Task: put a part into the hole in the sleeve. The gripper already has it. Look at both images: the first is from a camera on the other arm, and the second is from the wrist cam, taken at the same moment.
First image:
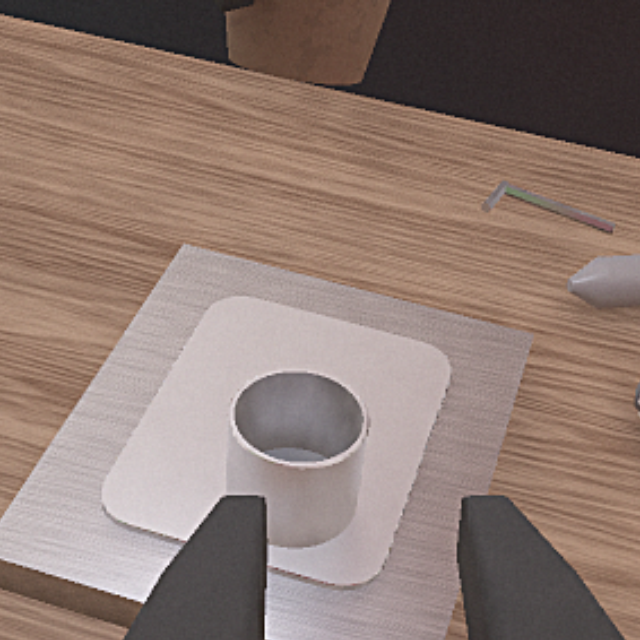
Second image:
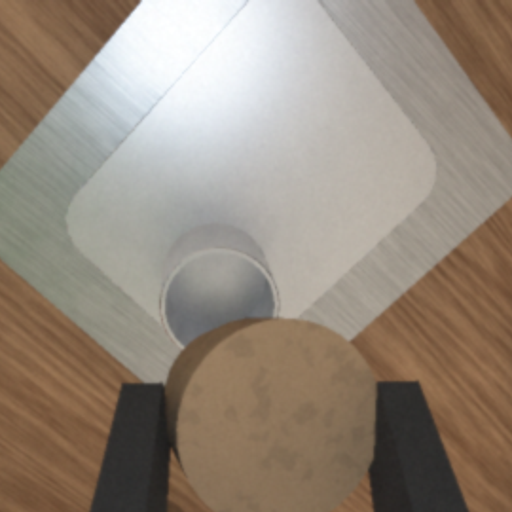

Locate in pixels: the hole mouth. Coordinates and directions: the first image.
[299, 415]
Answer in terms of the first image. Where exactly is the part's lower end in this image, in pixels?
[295, 67]
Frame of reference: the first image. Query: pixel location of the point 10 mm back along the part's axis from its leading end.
[303, 10]
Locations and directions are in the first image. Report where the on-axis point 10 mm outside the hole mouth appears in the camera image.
[301, 384]
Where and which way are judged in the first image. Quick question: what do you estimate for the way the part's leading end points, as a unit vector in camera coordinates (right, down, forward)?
[-0.15, 0.84, 0.52]
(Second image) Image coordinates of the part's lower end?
[232, 396]
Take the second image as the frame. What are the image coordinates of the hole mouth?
[220, 307]
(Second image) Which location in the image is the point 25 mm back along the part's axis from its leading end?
[278, 425]
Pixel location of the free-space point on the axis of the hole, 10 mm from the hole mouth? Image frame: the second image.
[221, 319]
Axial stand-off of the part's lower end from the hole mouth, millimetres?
82 mm
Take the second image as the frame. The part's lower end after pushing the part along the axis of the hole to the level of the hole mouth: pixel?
[214, 271]
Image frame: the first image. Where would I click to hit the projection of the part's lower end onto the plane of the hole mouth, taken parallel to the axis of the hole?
[273, 389]
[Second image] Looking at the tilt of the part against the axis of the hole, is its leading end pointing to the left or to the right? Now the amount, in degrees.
Left, 14.5°
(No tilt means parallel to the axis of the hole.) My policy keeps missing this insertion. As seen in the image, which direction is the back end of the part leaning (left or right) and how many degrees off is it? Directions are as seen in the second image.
Right, 14.5 degrees
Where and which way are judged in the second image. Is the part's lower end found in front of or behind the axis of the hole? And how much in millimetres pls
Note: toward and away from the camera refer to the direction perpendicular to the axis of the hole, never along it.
In front, 10 mm
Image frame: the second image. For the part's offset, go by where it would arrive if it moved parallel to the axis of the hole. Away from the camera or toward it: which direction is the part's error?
Toward the camera.
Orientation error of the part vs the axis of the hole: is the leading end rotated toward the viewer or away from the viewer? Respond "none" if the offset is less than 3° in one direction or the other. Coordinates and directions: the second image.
Away
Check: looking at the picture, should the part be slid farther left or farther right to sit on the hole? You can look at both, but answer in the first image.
Farther right
